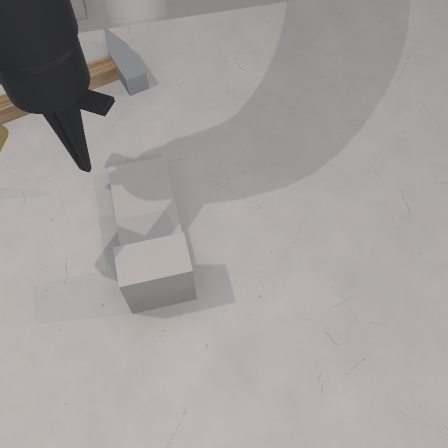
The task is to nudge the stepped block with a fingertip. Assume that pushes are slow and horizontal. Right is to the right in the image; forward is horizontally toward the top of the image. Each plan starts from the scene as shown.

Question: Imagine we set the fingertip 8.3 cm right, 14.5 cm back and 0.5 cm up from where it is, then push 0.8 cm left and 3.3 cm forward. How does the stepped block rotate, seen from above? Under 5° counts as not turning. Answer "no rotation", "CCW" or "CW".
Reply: no rotation

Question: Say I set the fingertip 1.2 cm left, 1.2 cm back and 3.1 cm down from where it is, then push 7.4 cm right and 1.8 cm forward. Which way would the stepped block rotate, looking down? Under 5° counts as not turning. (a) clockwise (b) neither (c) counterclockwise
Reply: a

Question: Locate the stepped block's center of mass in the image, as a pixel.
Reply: (152, 247)

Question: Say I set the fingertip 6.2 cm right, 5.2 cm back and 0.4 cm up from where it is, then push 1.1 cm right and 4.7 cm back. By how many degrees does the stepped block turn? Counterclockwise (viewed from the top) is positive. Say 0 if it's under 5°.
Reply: 0

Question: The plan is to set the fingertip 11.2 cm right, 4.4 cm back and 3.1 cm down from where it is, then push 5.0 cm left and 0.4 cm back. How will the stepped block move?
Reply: It slides, and turns counterclockwise by about 25° (seen from above).

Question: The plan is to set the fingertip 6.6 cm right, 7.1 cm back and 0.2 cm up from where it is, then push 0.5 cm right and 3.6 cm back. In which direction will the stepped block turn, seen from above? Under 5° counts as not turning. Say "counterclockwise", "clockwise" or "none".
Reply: none

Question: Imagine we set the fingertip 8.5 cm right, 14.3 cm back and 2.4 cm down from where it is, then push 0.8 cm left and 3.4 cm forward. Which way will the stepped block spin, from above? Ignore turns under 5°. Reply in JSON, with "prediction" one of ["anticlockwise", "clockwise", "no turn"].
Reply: {"prediction": "no turn"}

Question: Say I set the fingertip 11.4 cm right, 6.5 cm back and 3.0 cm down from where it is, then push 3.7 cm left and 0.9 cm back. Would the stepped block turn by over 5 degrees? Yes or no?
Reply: No

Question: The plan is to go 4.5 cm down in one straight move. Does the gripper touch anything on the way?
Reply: Yes
